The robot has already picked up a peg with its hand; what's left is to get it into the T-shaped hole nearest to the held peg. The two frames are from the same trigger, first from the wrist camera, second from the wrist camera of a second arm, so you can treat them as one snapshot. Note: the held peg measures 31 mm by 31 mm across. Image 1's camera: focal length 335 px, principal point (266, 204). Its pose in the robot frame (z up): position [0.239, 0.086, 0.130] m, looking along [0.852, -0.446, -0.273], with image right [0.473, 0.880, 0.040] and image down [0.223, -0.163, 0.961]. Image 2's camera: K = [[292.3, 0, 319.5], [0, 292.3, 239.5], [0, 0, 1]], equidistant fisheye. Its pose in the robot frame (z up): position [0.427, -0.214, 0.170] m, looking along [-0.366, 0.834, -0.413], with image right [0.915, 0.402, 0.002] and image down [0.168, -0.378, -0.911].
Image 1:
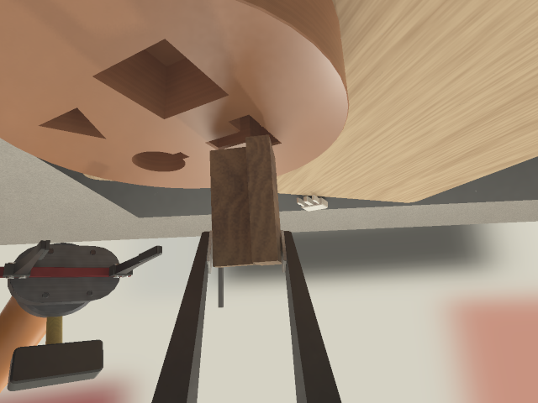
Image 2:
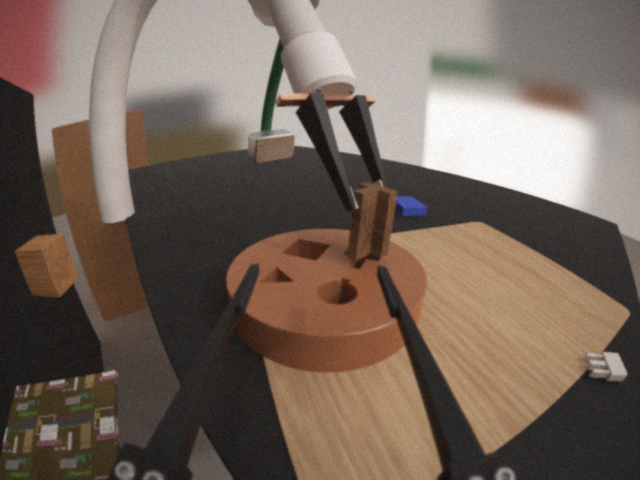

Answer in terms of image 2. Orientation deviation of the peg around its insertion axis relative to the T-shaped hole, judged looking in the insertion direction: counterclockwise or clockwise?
clockwise

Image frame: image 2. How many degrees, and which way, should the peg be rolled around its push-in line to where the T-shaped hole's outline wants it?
21° counterclockwise.

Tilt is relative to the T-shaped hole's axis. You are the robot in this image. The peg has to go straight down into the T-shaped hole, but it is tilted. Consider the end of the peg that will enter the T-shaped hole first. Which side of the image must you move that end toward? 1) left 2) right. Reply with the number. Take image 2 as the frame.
2

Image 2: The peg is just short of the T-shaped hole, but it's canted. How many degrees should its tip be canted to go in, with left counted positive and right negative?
-3°

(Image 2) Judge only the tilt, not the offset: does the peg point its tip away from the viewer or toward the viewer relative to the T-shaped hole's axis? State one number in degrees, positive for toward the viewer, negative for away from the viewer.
-1

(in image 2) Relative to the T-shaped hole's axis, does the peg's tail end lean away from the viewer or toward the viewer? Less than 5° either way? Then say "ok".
ok
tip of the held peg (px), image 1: (242, 150)
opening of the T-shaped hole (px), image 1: (238, 138)
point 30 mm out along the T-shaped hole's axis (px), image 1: (239, 195)
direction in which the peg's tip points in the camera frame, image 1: [-0.06, -0.97, 0.22]
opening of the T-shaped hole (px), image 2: (359, 259)
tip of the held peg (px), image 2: (362, 253)
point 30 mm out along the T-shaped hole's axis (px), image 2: (361, 227)
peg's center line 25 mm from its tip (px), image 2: (366, 226)
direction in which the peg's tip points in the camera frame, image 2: [-0.05, 0.90, 0.43]
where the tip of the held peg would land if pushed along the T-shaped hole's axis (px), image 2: (362, 259)
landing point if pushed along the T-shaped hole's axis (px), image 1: (241, 140)

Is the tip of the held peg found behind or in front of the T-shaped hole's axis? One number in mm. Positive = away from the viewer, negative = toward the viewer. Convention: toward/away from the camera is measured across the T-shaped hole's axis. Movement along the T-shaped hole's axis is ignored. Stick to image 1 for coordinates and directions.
2
